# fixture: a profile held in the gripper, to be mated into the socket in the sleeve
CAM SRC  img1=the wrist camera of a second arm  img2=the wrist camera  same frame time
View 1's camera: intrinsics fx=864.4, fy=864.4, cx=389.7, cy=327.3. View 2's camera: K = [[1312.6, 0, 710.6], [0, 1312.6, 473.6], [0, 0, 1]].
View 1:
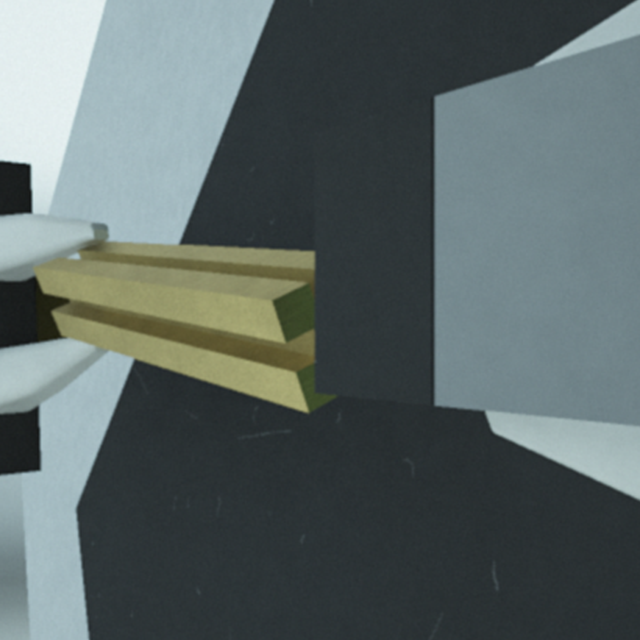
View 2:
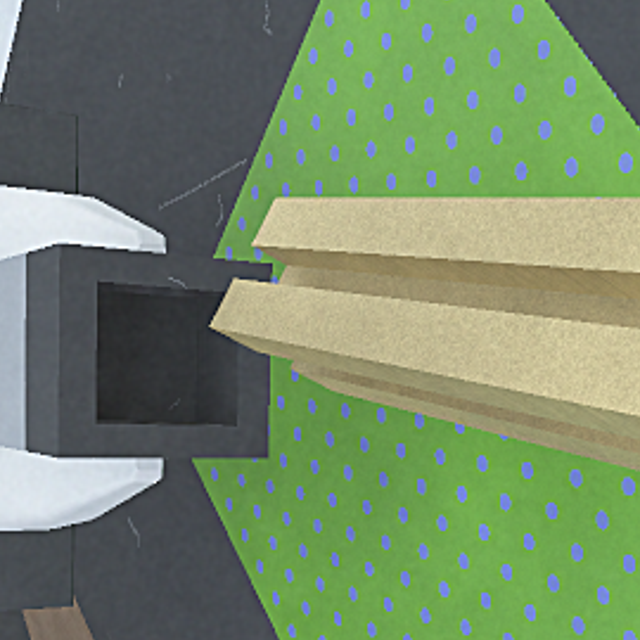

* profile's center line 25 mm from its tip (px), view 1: [261, 319]
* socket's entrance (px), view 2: [169, 356]
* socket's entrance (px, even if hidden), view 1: [412, 268]
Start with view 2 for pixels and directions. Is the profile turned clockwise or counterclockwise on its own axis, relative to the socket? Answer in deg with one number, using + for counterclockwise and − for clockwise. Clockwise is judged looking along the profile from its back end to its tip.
-24.1
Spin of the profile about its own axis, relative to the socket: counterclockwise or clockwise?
clockwise
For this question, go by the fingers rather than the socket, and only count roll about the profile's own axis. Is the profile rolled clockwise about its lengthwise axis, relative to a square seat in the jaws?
yes
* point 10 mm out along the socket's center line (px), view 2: [191, 355]
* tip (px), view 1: [338, 332]
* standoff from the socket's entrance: 29 mm
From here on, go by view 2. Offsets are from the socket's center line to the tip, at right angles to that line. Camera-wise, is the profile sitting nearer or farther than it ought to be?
farther
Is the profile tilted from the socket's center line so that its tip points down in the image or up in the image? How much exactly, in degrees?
5.6 deg up
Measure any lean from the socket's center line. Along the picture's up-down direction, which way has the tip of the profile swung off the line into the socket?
Upward
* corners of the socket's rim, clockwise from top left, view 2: [97, 281], [239, 293], [237, 426], [95, 423]
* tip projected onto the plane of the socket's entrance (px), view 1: [463, 333]
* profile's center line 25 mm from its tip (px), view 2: [385, 308]
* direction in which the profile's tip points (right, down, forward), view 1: [0.63, 0.10, -0.77]
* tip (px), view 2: [305, 297]
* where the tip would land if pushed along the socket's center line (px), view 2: [231, 305]
